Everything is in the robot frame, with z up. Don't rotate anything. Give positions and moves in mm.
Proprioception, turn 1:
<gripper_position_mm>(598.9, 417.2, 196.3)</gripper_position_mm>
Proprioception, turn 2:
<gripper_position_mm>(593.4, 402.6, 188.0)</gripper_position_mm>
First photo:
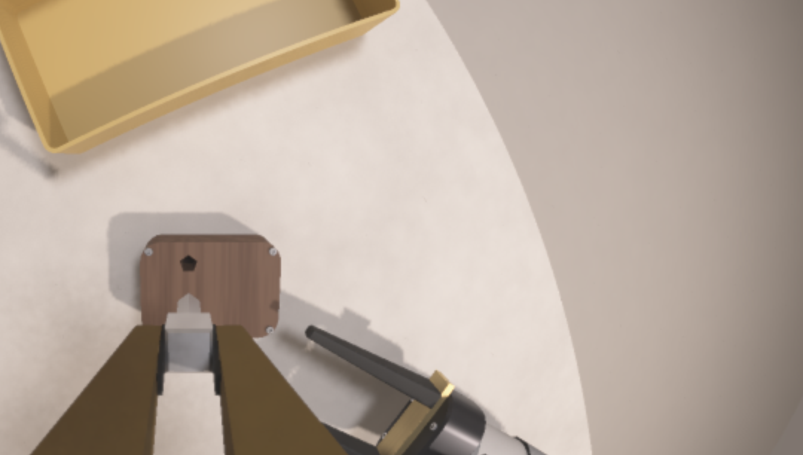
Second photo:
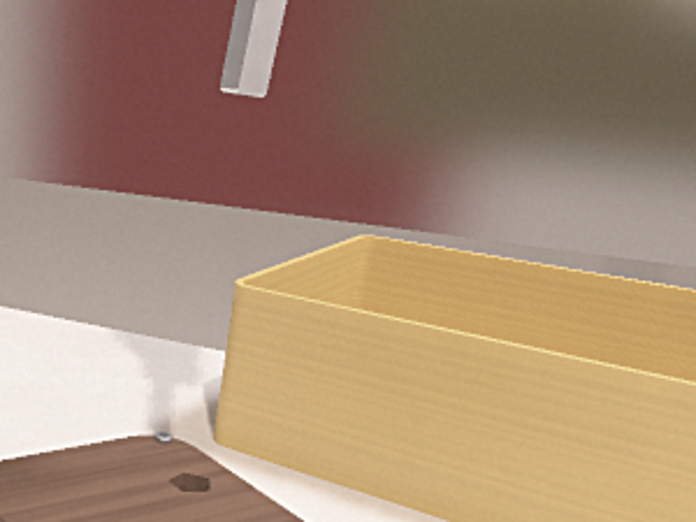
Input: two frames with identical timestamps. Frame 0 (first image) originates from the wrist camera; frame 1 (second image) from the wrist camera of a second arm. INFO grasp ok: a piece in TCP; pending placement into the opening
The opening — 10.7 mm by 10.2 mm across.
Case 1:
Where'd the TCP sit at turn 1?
(598.9, 417.2, 196.3)

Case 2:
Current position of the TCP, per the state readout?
(593.4, 402.6, 188.0)
